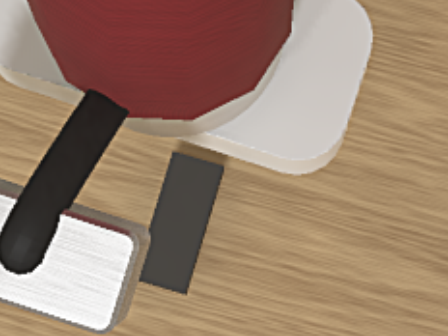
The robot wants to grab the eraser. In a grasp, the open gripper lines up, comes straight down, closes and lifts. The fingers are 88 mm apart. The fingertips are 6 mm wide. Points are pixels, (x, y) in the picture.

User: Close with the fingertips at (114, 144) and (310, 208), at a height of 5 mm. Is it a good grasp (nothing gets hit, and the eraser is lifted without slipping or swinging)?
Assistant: Yes
